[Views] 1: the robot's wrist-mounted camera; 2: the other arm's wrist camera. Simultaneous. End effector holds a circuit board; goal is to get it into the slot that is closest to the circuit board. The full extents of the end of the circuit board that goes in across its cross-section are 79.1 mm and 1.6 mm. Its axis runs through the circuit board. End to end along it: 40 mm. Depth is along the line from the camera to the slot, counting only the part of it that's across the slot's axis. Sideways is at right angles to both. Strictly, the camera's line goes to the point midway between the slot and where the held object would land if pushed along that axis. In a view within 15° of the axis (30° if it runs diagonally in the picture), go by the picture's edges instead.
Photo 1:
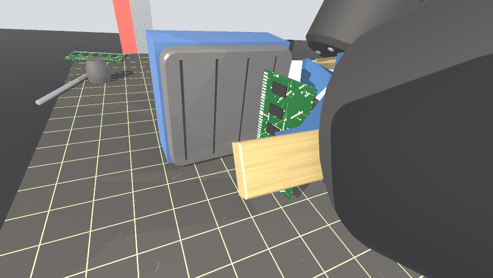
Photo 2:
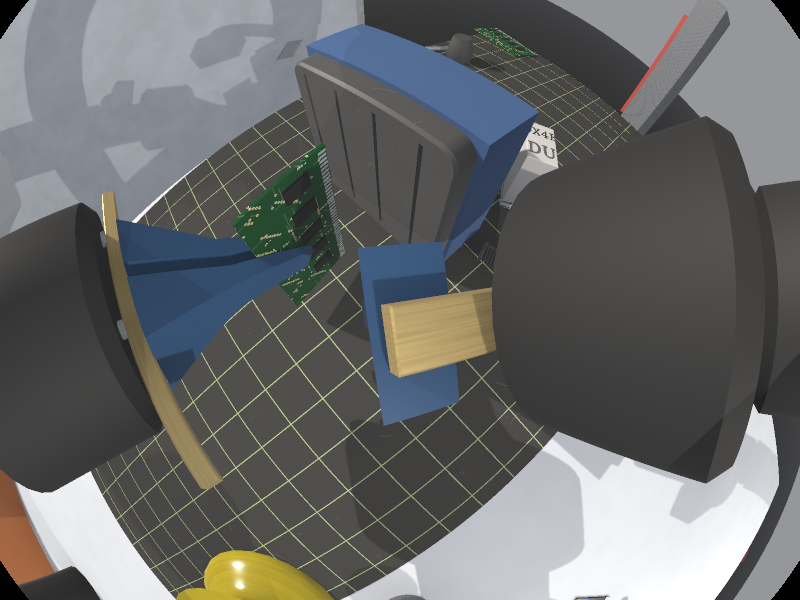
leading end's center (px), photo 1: [258, 124]
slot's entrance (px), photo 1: [243, 108]
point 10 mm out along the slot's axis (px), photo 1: [249, 114]
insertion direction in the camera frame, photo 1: [-0.46, -0.55, 0.69]
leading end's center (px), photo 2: [336, 210]
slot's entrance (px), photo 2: [377, 178]
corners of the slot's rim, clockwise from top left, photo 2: [371, 114], [375, 117], [381, 221], [379, 219]
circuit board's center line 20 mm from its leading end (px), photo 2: [304, 241]
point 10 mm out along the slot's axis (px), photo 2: [361, 190]
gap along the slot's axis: 25 mm
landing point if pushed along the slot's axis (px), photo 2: [377, 178]
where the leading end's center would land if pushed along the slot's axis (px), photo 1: [243, 108]
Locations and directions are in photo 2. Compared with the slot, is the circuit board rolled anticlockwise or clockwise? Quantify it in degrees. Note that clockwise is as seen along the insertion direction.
0.0 degrees
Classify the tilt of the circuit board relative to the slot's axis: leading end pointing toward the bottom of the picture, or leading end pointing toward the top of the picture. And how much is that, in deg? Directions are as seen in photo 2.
up, 5.8 degrees
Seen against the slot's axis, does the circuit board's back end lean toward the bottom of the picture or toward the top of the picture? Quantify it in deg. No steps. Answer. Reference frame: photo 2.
down, 5.8 degrees
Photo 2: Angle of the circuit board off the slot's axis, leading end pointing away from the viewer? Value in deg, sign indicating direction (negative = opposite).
8.6
